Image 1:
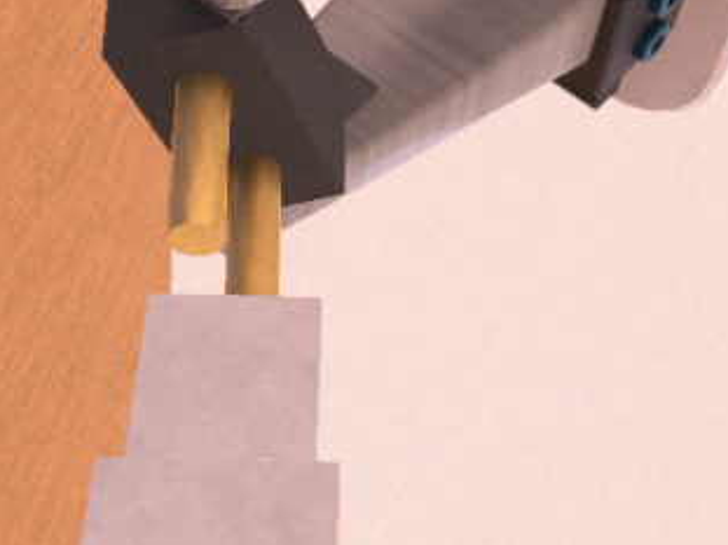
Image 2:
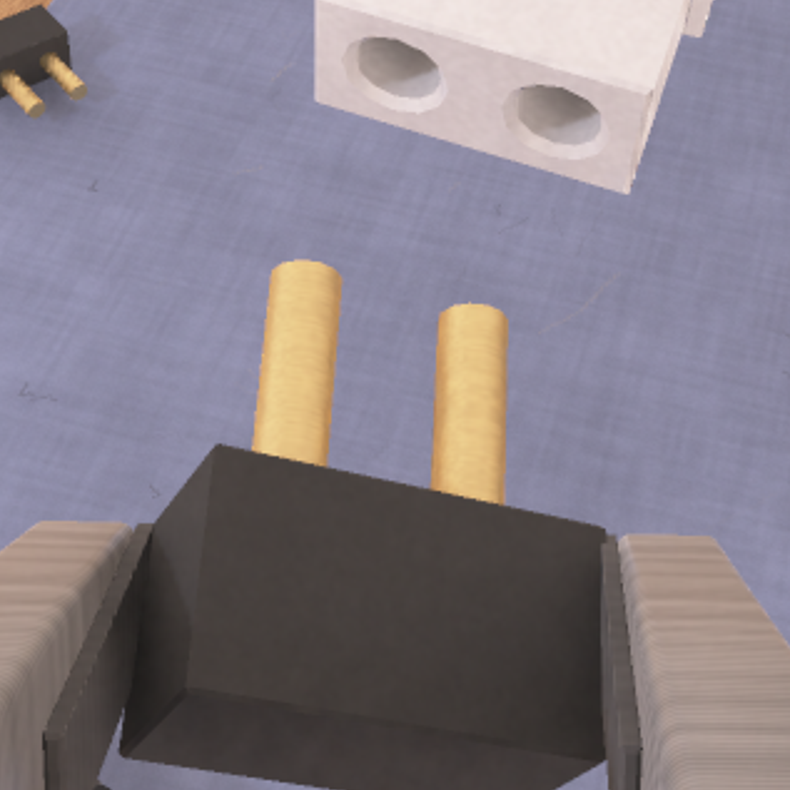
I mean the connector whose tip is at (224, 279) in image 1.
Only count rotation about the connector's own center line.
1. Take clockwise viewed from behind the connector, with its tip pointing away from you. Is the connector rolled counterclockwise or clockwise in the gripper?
clockwise

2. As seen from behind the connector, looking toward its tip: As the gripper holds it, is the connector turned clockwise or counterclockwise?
clockwise

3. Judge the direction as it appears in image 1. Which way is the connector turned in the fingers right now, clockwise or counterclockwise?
counterclockwise
